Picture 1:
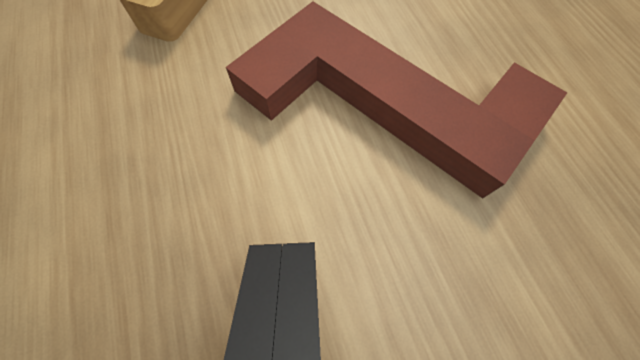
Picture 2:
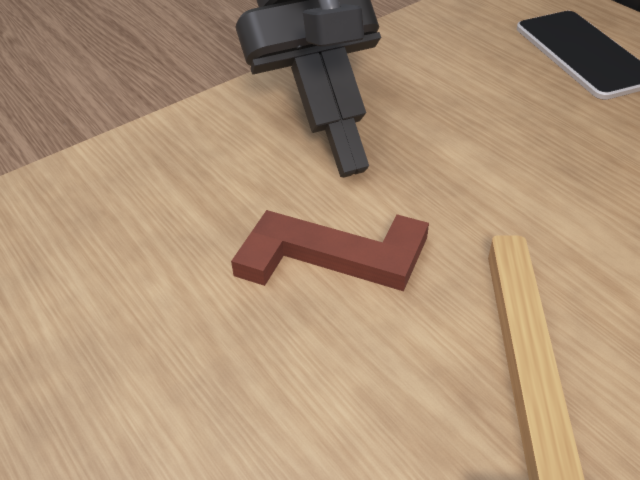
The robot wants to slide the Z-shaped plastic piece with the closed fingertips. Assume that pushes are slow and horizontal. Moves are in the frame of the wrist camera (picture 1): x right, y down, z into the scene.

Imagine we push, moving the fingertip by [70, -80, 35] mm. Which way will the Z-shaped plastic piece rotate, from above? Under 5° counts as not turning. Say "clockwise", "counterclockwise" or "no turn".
counterclockwise
